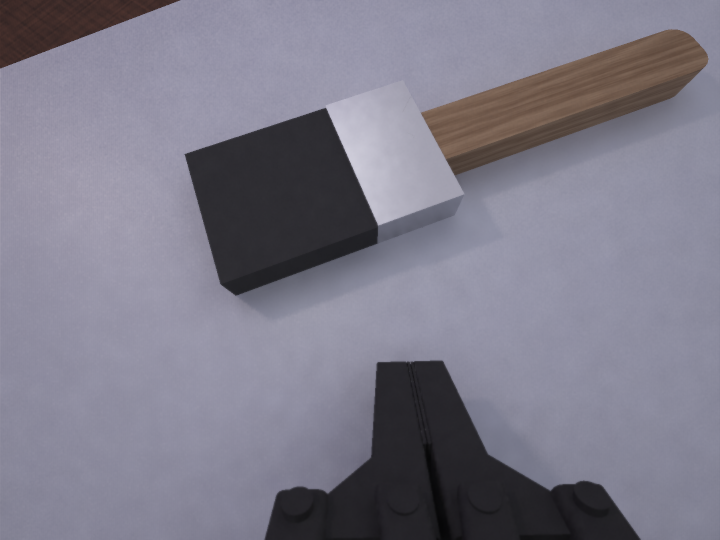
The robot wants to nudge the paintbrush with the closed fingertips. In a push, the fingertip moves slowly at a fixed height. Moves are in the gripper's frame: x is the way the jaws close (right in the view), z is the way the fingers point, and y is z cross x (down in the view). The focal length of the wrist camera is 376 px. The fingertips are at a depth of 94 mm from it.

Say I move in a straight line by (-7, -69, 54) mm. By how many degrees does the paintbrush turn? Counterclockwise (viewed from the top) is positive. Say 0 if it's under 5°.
-27
